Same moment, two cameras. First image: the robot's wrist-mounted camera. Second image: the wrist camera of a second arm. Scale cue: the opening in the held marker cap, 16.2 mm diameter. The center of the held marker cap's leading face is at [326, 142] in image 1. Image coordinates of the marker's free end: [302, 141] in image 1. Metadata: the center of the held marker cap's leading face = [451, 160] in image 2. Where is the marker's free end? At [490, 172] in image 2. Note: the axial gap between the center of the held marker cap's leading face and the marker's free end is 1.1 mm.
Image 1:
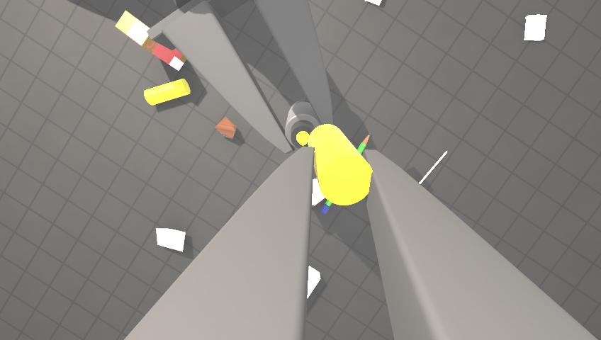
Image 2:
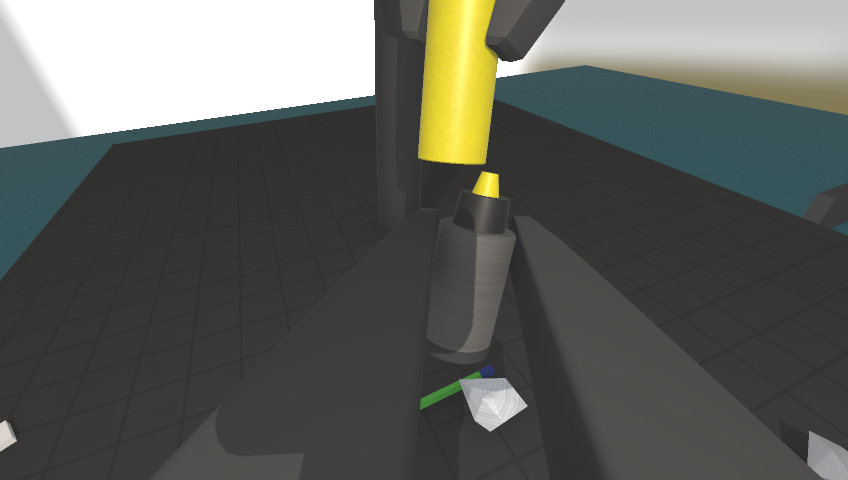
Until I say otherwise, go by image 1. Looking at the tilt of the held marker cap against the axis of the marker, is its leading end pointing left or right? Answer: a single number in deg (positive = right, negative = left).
-4
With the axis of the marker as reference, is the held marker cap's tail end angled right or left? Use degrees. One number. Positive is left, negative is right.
-4
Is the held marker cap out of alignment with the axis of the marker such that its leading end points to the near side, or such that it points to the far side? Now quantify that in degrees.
far side, 4°
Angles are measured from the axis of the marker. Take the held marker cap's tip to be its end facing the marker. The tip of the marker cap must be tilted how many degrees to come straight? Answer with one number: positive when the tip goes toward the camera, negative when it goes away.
+4°
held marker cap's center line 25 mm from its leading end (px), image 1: [334, 157]
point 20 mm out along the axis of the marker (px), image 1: [302, 156]
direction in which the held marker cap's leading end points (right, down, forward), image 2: [-0.08, 0.96, 0.28]
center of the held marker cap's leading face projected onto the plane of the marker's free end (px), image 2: [450, 164]
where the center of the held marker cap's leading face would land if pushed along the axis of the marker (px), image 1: [326, 141]
